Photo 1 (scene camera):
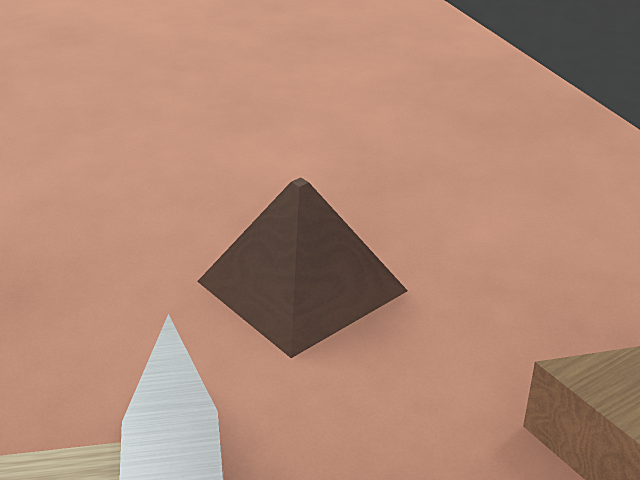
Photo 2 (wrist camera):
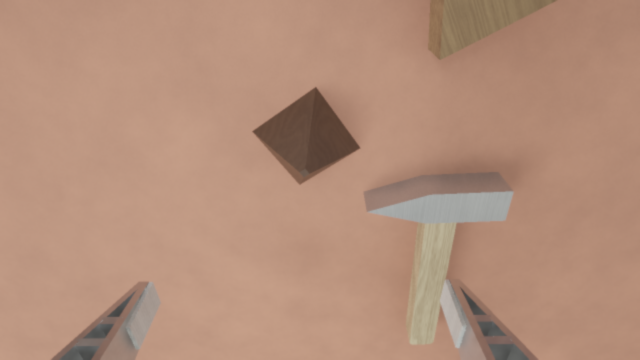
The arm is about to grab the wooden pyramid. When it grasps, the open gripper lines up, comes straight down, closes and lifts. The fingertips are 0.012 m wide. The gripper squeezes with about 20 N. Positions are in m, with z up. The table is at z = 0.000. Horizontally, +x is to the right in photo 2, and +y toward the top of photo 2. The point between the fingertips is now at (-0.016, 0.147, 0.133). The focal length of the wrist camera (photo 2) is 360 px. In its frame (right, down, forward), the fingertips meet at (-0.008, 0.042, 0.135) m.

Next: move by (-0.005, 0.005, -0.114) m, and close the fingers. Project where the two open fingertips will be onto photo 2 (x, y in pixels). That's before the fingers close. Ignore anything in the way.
(216, 142) and (385, 140)

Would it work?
No
